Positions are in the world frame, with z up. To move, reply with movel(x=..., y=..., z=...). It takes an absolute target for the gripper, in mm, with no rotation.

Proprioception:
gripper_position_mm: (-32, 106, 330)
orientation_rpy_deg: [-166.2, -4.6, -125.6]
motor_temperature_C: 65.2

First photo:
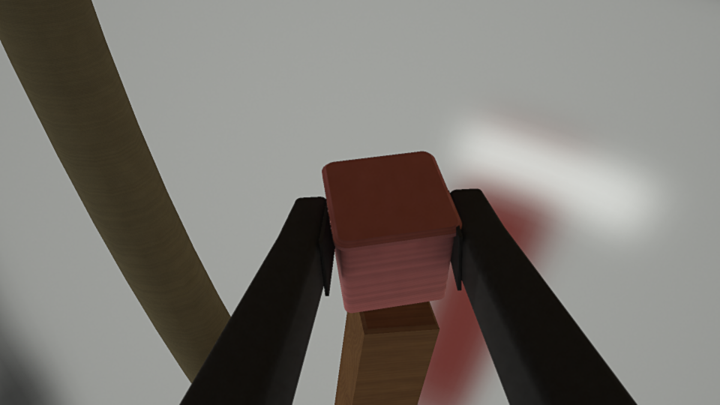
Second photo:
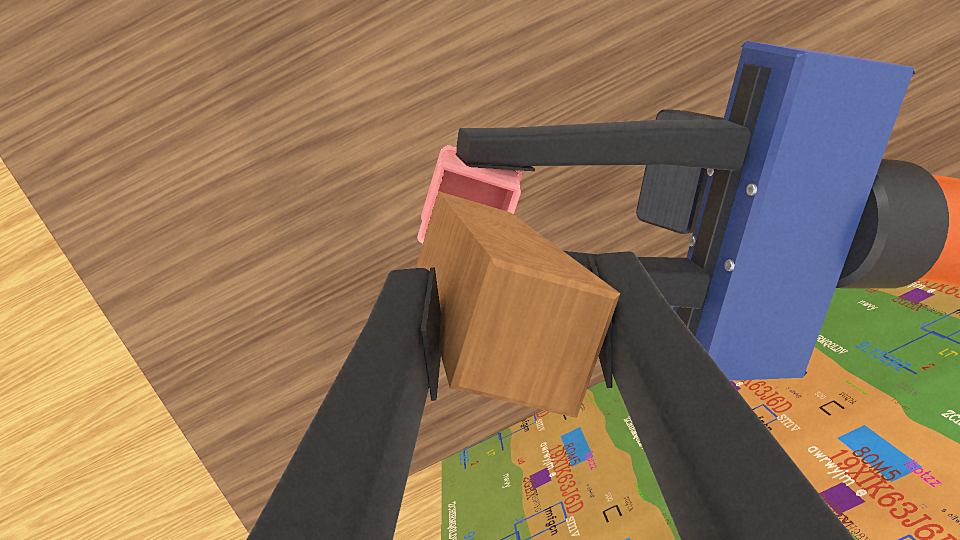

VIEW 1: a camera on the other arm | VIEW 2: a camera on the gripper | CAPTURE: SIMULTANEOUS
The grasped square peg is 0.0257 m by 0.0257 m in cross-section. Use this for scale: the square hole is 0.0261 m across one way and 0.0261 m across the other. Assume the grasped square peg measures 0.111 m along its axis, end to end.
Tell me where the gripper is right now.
(-32, 106, 330)
